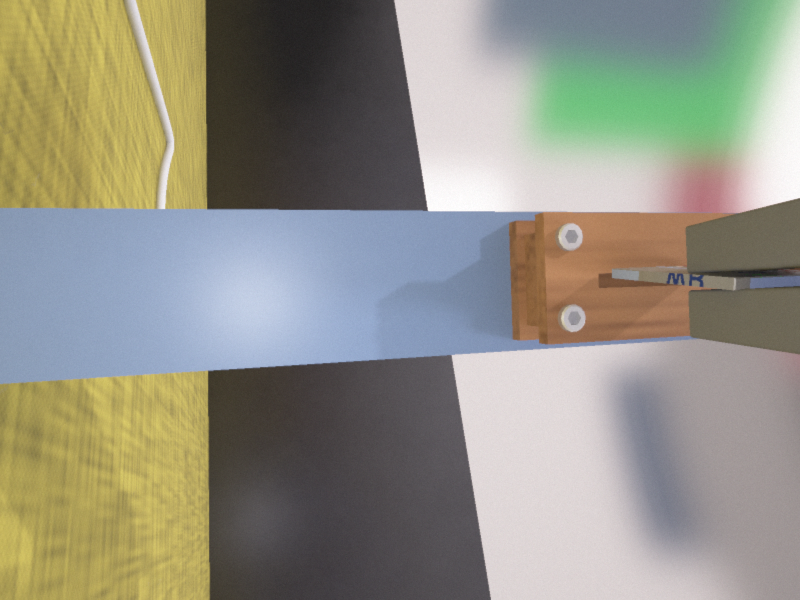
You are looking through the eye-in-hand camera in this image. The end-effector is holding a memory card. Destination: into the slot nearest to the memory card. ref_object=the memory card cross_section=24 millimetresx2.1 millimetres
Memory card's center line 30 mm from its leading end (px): [780, 280]
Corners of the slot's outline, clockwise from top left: [598, 273], [692, 270], [693, 284], [598, 288]

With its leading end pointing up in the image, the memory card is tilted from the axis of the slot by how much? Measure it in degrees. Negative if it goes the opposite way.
6

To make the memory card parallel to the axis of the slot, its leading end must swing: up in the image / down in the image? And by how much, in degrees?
Down, 6°
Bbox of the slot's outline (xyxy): [598, 270, 693, 288]
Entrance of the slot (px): [646, 279]
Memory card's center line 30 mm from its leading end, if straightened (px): [780, 261]

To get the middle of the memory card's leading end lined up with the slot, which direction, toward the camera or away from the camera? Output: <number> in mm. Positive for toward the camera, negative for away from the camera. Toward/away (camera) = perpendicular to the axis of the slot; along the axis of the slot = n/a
2

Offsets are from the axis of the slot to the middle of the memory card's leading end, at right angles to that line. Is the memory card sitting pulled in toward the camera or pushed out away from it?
Pushed out away from the camera, 2 mm.
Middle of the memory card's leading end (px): [657, 271]
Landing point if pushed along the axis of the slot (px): [653, 271]
